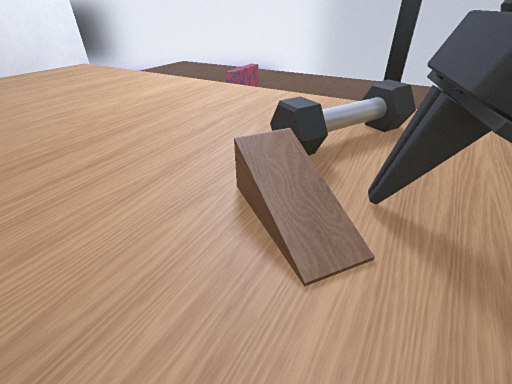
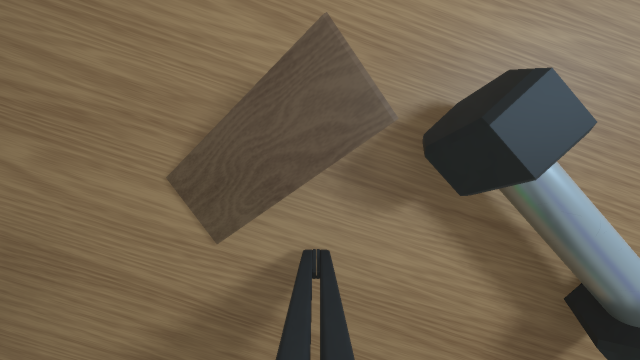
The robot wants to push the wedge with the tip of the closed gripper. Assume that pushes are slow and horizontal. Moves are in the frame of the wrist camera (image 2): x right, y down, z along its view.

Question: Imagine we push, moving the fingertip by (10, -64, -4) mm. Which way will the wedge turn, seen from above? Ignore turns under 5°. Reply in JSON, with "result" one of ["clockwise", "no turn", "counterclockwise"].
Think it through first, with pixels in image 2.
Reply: The push goes from (316, 252) to (333, 139).
In image 2, it goes mostly up.
The center of mass is at (289, 136).
The push's line passes right of the center of mass.
Pushing up, right of the center of mass, turns it counterclockwise.
Answer: {"result": "counterclockwise"}

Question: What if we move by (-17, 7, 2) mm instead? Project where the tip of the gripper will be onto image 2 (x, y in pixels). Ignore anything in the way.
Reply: (286, 263)

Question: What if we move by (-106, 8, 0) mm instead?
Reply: (131, 266)
